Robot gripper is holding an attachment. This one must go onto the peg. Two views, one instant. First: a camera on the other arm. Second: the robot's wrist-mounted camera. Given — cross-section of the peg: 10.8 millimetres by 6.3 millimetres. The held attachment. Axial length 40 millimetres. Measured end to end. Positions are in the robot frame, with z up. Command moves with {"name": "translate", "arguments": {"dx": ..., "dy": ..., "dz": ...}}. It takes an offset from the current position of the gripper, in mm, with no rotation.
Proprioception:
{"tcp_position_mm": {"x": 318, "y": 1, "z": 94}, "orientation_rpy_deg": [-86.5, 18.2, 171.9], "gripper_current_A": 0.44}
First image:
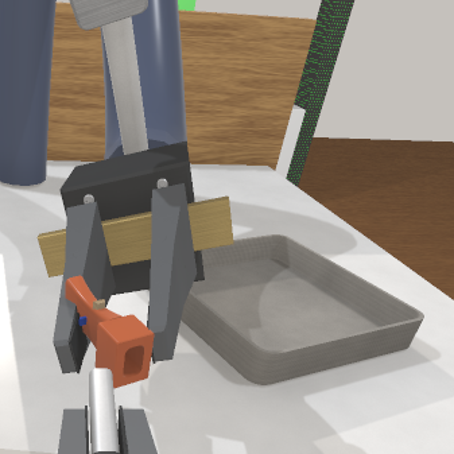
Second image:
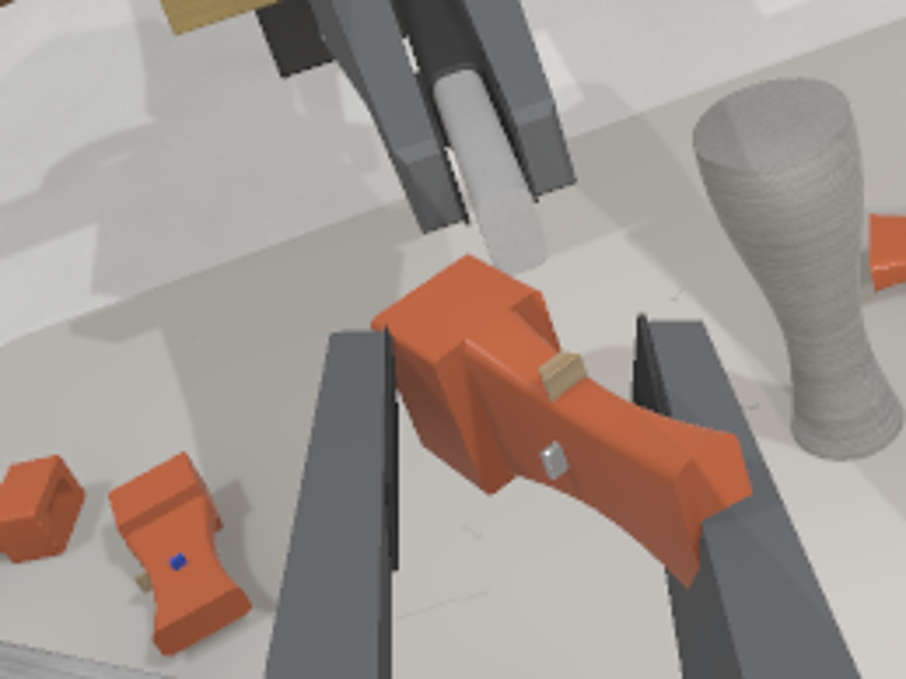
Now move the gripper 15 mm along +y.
{"name": "translate", "arguments": {"dx": 0, "dy": 15, "dz": 0}}
